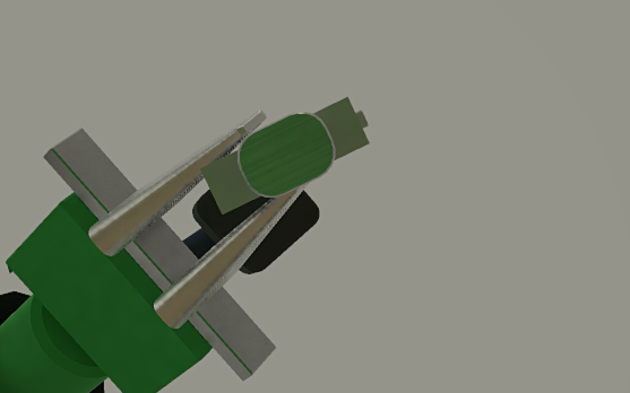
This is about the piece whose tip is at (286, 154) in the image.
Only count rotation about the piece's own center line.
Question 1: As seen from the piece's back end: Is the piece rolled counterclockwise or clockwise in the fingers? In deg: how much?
Counterclockwise, 16°

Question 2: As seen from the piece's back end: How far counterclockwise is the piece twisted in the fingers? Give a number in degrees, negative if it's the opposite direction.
16

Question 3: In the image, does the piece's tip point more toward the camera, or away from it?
Toward
